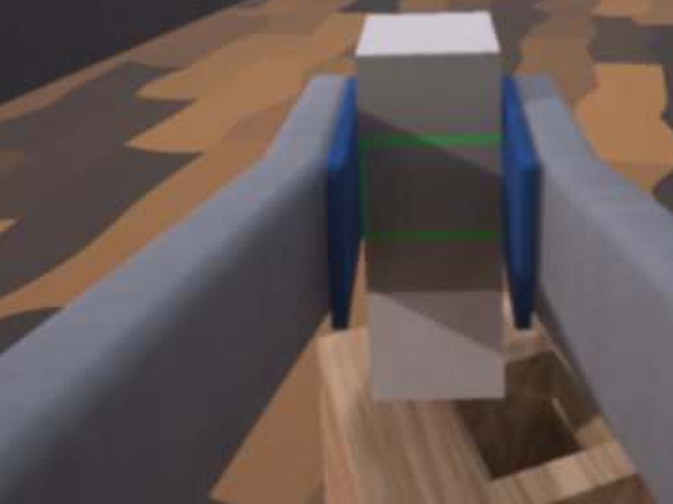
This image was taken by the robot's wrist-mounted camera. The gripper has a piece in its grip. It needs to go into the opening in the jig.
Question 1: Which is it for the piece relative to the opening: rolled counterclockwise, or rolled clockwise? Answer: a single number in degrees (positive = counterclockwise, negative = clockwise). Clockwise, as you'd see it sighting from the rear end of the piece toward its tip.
-19
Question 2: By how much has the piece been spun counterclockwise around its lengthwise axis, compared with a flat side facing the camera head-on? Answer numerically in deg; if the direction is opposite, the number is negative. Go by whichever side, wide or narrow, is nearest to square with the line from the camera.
-1
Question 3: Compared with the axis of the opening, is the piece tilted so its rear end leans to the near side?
Yes
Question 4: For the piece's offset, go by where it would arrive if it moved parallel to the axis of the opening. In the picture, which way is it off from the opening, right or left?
left
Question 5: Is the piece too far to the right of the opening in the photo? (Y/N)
N
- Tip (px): (437, 351)
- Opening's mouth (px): (526, 397)
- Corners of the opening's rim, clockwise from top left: (442, 369), (553, 339), (620, 427), (493, 469)
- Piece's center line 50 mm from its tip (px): (428, 65)
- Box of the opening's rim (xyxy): [442, 339, 620, 469]
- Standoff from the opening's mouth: 7.6 mm
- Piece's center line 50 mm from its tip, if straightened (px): (430, 61)
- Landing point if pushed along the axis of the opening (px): (438, 392)
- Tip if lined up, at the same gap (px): (526, 355)
